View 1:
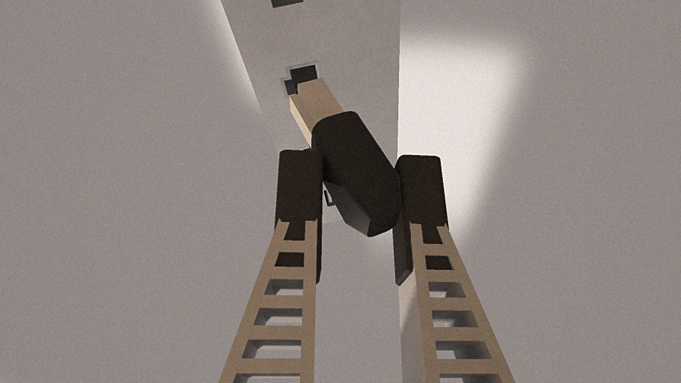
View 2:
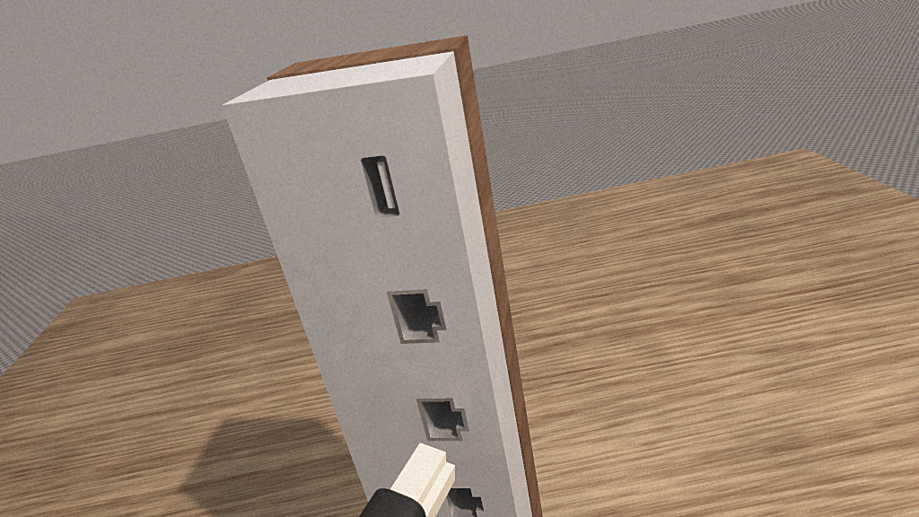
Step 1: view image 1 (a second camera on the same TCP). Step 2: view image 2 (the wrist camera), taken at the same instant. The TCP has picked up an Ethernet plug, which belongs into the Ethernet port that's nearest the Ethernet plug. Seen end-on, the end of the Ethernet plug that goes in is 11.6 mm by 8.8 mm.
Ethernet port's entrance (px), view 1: (306, 83)
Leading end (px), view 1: (309, 97)
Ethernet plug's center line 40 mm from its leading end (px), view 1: (382, 218)
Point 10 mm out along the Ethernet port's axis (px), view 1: (311, 109)
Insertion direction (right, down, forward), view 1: [-0.18, -0.82, 0.54]
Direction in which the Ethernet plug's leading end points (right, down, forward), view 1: [-0.43, -0.76, 0.50]
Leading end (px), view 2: (434, 463)
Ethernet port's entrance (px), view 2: (439, 420)
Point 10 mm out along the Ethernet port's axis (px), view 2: (431, 452)
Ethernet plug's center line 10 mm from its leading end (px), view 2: (413, 498)
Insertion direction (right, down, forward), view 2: [0.16, -0.50, 0.85]
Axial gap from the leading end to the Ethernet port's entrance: 9.8 mm
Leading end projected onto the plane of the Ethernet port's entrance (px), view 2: (441, 432)
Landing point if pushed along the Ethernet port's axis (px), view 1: (304, 72)

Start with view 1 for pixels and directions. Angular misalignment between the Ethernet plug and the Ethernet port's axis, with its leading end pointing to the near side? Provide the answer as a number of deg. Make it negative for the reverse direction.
1

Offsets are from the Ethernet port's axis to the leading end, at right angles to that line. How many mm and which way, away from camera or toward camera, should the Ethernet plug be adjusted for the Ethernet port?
4.1 mm away from the camera.

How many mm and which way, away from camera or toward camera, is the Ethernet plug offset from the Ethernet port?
4.1 mm toward the camera.

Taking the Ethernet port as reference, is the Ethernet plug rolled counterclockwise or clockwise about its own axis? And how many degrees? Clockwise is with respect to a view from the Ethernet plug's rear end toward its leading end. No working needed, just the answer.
Clockwise, 10 degrees

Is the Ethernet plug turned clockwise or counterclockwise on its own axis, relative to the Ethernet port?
Clockwise

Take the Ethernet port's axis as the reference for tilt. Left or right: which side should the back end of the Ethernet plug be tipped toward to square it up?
Left
